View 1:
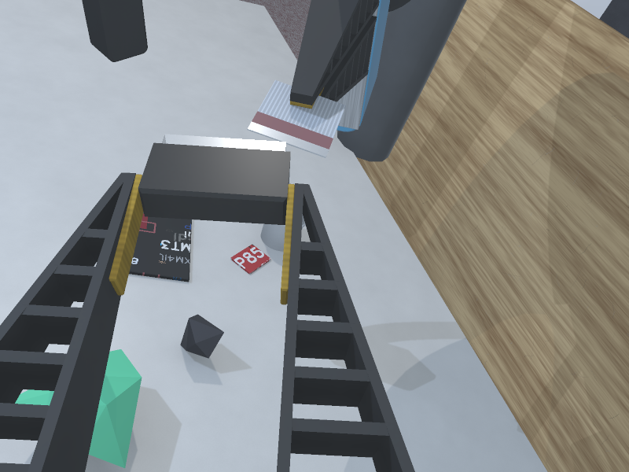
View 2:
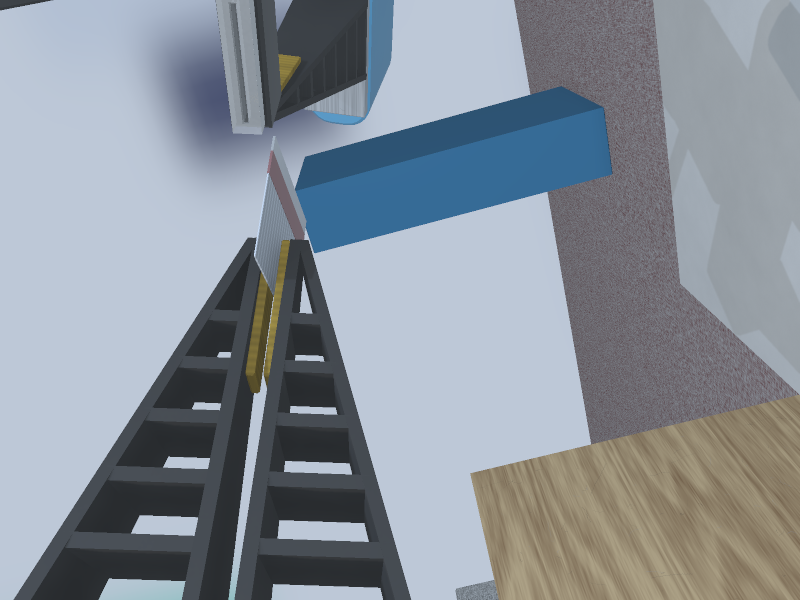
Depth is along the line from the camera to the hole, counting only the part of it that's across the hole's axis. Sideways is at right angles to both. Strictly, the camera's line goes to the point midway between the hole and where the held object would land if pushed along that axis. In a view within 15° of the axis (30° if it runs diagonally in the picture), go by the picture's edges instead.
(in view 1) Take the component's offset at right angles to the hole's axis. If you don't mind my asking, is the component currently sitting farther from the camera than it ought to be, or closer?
farther
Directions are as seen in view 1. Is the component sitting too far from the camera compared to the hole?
Yes
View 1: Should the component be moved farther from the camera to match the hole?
No
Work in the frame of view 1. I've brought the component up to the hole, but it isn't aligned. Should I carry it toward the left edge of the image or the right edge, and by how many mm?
The left edge, 17 mm
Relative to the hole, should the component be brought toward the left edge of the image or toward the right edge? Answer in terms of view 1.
It should be brought toward the left edge.
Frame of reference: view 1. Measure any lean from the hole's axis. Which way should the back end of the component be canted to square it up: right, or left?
It should be canted left.
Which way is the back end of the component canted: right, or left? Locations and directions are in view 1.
It's canted right.
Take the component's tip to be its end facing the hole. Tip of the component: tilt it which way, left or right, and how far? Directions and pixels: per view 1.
13° to the right
